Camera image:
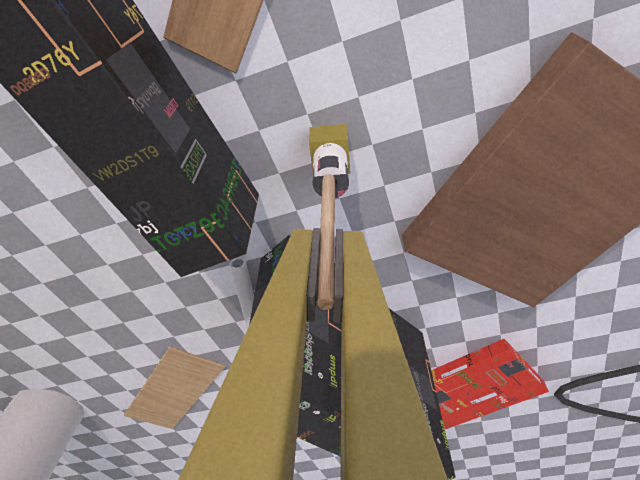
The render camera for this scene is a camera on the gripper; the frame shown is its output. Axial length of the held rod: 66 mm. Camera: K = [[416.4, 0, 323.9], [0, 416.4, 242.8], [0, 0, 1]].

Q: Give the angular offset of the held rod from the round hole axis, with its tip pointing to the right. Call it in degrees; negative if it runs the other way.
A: +1
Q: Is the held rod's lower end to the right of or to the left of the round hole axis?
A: left
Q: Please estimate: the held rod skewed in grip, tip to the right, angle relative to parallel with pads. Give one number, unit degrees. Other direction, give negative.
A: -1
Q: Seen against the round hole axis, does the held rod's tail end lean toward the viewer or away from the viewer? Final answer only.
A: toward
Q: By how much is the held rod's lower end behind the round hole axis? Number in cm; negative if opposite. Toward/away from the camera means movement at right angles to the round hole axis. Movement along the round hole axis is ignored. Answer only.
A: -0.30
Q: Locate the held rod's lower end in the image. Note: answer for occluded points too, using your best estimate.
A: (328, 178)
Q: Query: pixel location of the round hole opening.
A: (330, 183)
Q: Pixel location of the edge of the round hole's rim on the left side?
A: (324, 183)
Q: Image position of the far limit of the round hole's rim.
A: (330, 188)
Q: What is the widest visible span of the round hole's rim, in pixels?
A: 12 px
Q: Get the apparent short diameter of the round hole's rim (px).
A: 11 px
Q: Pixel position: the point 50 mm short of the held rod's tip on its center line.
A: (326, 262)
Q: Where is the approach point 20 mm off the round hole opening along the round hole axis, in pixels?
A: (331, 214)
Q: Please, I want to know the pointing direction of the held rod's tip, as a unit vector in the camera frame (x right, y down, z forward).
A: [0.02, -0.58, 0.81]
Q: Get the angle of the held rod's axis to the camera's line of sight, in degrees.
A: 27°
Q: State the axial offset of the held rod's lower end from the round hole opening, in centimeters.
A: 0.17 cm
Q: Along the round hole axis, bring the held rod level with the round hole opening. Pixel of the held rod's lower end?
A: (328, 176)
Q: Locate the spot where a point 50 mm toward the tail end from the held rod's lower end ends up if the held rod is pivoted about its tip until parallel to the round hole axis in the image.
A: (330, 272)
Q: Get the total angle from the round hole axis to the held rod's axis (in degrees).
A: 4°
